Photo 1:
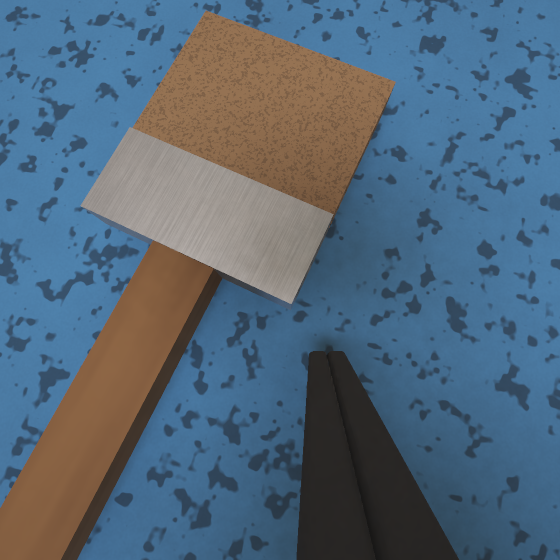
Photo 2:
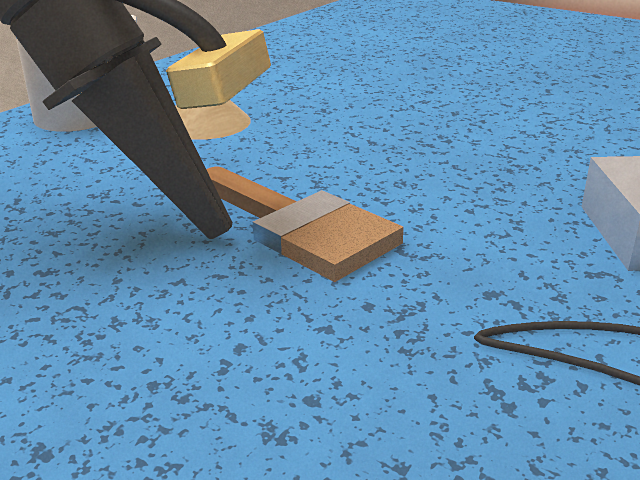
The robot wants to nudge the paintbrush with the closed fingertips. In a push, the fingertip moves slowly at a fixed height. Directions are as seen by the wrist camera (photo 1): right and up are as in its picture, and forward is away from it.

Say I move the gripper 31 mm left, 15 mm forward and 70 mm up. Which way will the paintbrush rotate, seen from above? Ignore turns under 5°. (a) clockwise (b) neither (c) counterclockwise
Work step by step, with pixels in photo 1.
The push goes from (325, 375) to (216, 127).
In photo 1, it goes mostly up.
The center of mass is at (206, 228).
The push's line passes right of the center of mass.
Pushing up, right of the center of mass, turns it counterclockwise.
Answer: c

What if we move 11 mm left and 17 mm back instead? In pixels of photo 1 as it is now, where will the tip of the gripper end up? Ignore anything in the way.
(284, 398)
